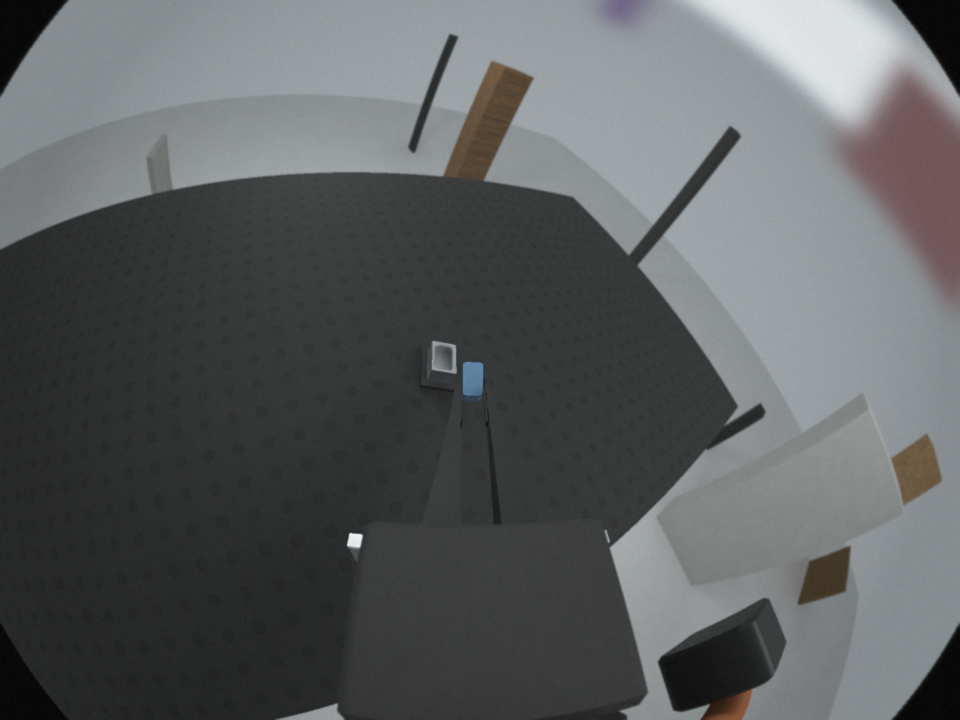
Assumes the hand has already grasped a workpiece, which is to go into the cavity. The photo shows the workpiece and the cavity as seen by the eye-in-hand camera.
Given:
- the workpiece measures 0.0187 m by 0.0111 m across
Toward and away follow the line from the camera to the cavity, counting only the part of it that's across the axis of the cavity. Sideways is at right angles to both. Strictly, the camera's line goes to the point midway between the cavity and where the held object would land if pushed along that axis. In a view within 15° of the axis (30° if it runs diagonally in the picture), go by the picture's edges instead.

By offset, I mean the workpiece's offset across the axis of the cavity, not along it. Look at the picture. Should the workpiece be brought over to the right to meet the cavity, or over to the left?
left
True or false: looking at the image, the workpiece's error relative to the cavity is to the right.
True
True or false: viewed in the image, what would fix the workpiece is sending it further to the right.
False
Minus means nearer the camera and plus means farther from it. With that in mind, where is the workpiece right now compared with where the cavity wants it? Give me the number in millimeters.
-29 mm
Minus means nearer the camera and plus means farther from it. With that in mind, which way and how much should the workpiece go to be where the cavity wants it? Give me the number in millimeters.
+29 mm
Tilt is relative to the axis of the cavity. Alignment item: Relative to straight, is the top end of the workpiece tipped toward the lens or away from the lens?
The top end is tipped 27° toward the lens.
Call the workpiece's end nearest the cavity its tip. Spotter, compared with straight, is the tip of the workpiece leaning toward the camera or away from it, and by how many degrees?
Away from the camera, 27°
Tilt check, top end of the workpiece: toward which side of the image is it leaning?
Left
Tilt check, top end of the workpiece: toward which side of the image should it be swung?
Right
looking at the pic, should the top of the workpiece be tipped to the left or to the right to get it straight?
right
